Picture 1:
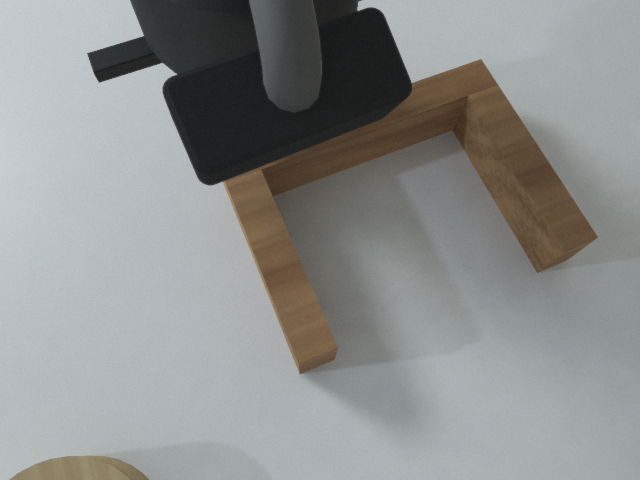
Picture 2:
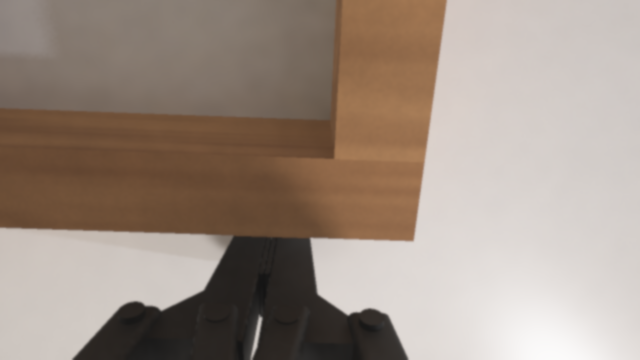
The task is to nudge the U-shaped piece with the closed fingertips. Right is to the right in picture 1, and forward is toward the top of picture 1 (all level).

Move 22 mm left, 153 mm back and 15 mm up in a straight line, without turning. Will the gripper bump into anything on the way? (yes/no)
yes
